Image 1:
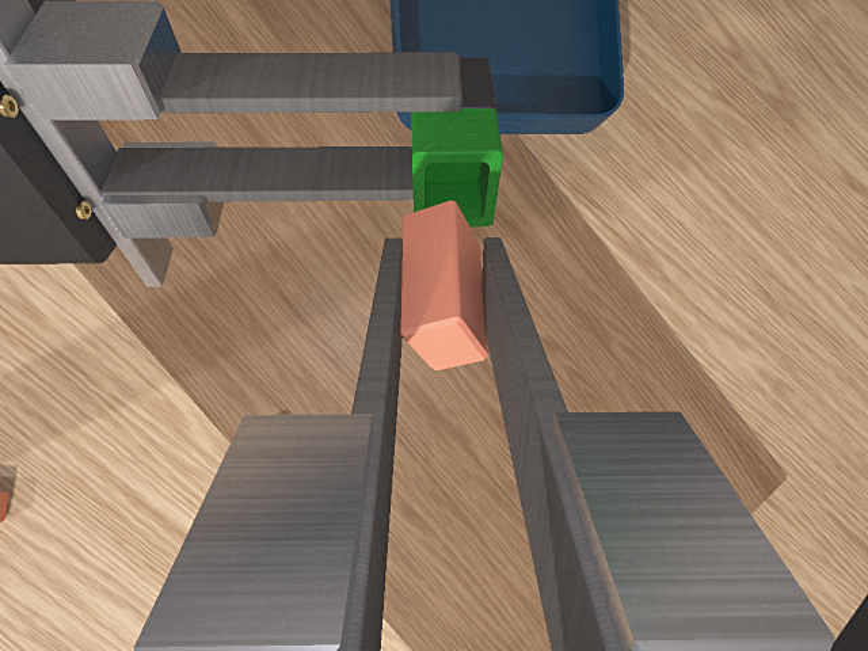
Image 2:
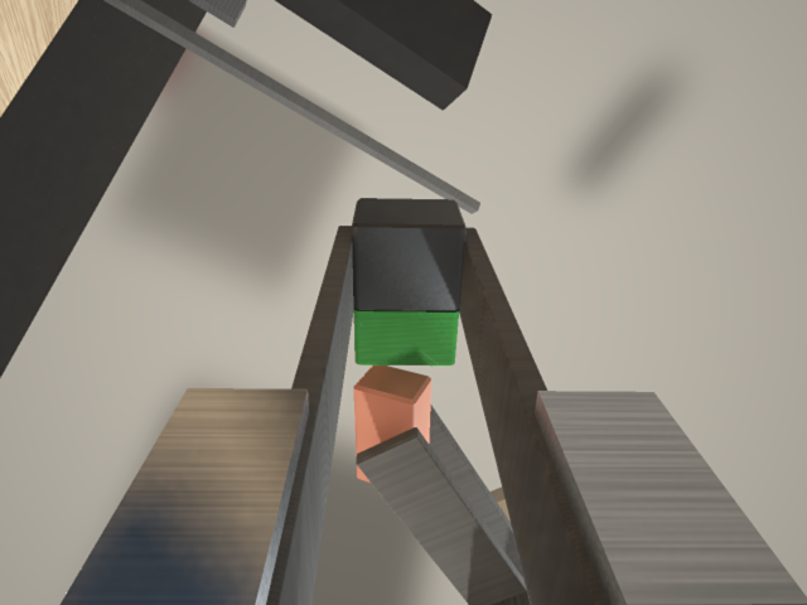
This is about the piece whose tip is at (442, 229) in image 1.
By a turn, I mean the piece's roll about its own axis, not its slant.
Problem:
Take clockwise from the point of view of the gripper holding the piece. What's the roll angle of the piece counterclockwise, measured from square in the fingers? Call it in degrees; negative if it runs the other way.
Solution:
25
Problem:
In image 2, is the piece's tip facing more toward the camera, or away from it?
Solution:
Toward
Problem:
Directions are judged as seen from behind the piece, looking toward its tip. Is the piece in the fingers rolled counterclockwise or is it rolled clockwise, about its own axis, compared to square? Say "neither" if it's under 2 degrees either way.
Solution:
Counterclockwise
